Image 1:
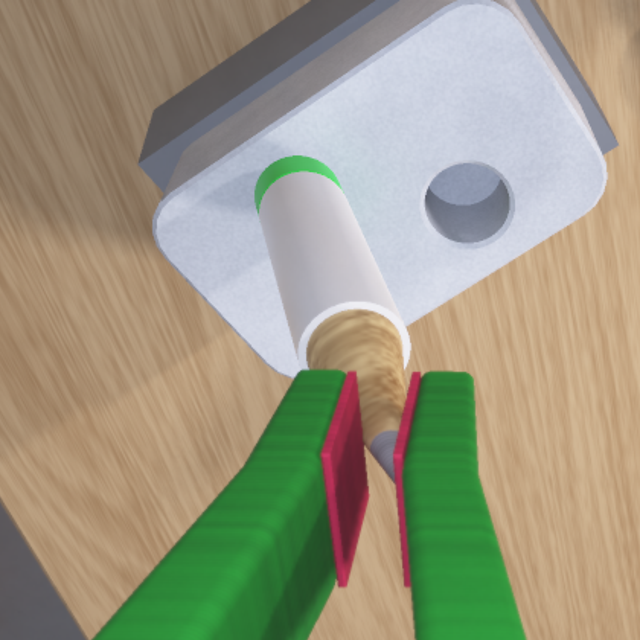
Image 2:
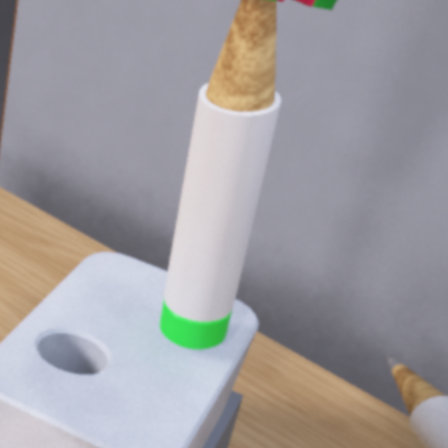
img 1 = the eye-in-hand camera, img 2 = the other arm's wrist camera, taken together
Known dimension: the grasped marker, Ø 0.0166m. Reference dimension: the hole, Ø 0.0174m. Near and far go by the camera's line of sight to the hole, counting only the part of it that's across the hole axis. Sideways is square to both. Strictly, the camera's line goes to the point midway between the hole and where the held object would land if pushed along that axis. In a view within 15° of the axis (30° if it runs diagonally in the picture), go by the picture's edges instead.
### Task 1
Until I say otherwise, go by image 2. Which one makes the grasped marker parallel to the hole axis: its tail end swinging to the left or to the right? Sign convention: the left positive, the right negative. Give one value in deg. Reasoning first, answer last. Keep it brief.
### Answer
Leading end at (192, 330)
50 mm back along its center line: (226, 161)
If it were straight, that would be at (258, 153)
The difference has a component of 29.1 px to the left
At about 4.65 px/mm, that's 29.1 / 4.65 = 6.3 mm
Its tail end leans asin(6.3 / 50) = 7° that way, so its leading end points to the right
Final answer: -7

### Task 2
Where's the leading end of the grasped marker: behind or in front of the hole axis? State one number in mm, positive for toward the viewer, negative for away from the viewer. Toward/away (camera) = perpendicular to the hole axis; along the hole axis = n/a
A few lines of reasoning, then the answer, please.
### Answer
Image 2: leading end at (192, 330), hole at (73, 350)
Image 1: leading end at (297, 195), hole at (467, 205)
Let g be the gap along the axis, d the offset away from image 2's camera, and s the offset to the right in image 2
s ≈ 25.8 mm
In image 2 it looks 13.4 mm out along the axis: 0.83 g + 0.55 d - 0.03 s = 13.4
In image 1 it looks -32.5 mm across the axis (right is positive): -0.79 d - 0.61 s = -32.5
Solving: g = 3.0 mm, d = 21.2 mm
Final answer: -21.2

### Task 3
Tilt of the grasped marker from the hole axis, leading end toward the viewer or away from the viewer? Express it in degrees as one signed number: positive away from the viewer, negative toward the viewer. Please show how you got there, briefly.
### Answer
If it were straight, the grasped marker would be seen about 59° from end-on
It's seen about 51° from end-on
Its tail end leans 59 - 51 = 8° toward the viewer, so its leading end points away from the viewer
Final answer: 8

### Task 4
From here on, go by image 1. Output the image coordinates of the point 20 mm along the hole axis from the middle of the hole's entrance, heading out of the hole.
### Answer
(473, 246)

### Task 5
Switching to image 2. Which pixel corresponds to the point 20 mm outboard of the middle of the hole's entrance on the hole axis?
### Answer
(93, 283)

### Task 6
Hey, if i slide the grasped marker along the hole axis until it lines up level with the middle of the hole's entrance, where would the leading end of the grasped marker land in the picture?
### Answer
(188, 340)

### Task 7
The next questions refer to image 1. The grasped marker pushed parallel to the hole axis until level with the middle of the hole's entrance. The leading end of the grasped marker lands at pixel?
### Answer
(299, 189)

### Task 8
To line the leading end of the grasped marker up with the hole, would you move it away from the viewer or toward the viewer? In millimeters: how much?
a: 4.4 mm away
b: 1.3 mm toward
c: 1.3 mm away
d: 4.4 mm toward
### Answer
c
